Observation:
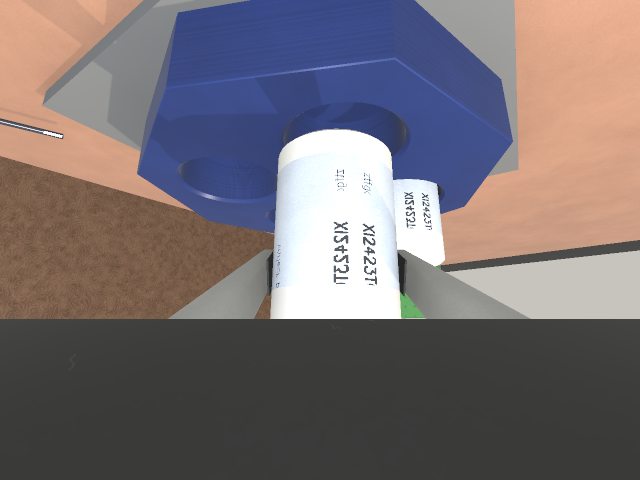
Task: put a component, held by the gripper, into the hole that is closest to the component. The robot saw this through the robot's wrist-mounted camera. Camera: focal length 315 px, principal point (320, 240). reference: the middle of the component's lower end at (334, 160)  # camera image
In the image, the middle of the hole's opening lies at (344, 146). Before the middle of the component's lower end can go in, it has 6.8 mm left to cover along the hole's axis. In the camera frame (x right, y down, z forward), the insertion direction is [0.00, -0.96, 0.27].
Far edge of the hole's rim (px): (343, 174)
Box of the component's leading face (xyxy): [282, 129, 387, 183]
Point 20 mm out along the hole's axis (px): (344, 182)
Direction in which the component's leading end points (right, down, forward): [0.01, -0.96, 0.28]
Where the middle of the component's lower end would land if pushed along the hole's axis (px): (334, 148)

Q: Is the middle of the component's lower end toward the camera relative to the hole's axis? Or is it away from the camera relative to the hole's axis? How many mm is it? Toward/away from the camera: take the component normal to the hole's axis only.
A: 1.7 mm away

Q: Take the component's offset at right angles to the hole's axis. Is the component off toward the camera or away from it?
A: away

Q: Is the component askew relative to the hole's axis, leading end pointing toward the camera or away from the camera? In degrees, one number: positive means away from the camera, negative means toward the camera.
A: 1

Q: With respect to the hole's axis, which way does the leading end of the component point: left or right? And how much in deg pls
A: 0°

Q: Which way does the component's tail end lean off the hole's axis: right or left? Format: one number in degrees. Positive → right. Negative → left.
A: 0
